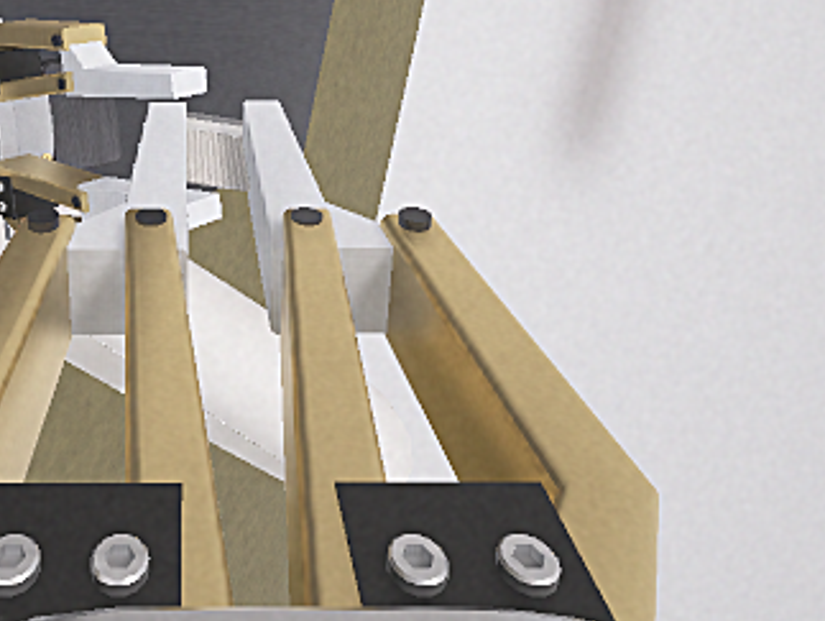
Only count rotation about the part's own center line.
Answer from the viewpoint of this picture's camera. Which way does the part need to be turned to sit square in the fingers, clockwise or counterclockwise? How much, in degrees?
counterclockwise, 10 degrees

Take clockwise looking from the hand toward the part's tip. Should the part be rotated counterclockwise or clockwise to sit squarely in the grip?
counterclockwise
